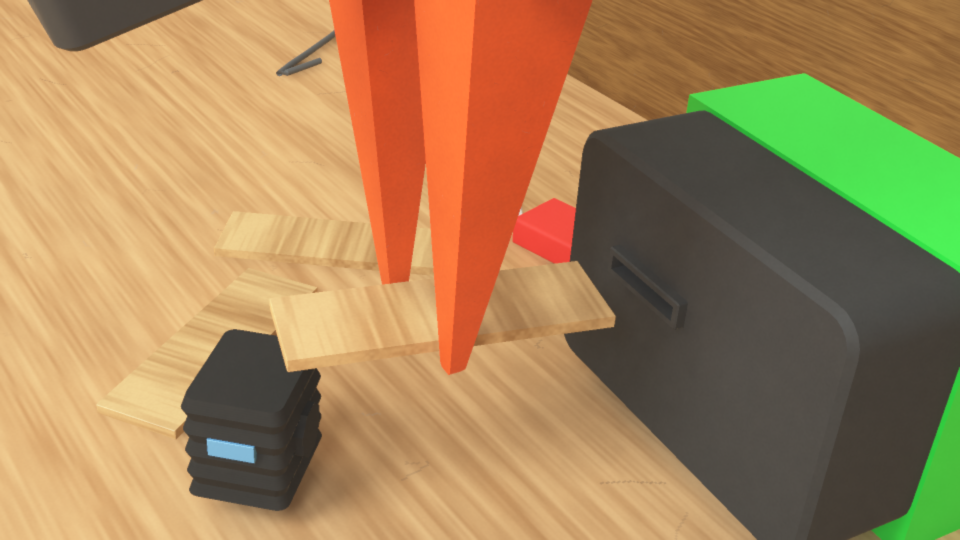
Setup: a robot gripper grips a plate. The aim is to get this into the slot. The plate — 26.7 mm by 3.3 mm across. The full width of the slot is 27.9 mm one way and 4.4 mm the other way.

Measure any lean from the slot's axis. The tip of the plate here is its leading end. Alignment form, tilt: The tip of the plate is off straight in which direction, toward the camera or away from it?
The tip is off straight by 9° toward the camera.
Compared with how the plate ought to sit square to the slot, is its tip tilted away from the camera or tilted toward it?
Toward it
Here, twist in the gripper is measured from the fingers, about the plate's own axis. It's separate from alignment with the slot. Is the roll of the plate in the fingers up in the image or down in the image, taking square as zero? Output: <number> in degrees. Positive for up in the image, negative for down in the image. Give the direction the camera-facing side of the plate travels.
0
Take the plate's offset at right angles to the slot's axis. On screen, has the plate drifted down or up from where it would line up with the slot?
Up
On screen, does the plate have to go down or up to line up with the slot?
Down
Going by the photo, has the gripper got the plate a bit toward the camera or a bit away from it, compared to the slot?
A bit toward the camera, 2.7 mm.
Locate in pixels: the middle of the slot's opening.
[641, 287]
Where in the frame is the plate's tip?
[595, 292]
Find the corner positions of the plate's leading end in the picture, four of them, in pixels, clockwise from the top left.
[577, 260], [616, 316], [614, 326], [576, 271]
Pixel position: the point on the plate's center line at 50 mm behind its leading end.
[409, 316]
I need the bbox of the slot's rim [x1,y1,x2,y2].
[611, 255, 673, 321]
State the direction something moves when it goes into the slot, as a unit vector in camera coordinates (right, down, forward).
[0.88, -0.21, 0.43]
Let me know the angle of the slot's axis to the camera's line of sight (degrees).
57 degrees
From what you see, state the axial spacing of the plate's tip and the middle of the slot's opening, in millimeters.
15.7 mm
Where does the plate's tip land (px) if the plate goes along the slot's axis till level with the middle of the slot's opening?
[644, 279]
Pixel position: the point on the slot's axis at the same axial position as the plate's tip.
[592, 300]
